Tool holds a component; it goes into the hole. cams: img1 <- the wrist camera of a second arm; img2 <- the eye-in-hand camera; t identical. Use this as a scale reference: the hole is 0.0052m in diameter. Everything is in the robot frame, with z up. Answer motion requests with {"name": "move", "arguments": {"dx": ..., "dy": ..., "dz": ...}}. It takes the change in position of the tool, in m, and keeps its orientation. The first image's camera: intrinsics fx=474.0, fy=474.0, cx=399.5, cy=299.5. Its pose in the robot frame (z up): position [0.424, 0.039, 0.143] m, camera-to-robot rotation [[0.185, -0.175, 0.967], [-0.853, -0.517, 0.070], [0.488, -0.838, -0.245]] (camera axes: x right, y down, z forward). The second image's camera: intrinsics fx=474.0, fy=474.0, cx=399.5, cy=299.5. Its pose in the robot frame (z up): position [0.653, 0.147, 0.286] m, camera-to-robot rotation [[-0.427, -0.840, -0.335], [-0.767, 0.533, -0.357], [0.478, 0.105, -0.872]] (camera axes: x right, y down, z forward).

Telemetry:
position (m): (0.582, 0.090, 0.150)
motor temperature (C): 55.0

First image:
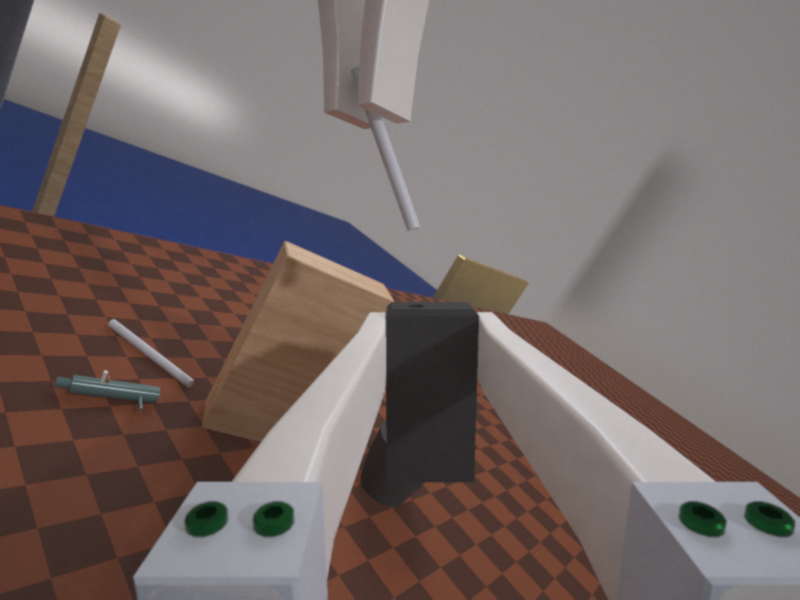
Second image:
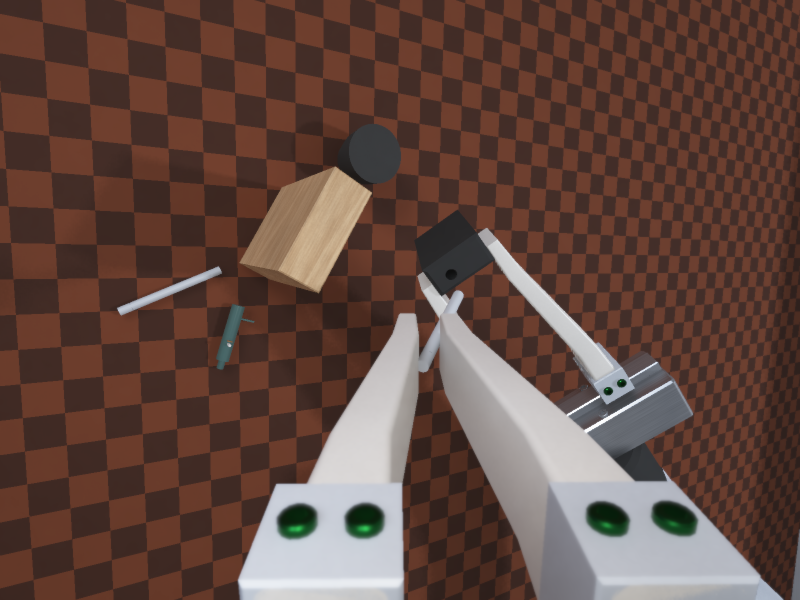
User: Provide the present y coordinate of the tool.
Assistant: 0.090

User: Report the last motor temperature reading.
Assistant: 55.0 C

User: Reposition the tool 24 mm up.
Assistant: {"name": "move", "arguments": {"dx": 0.000, "dy": 0.000, "dz": 0.024}}
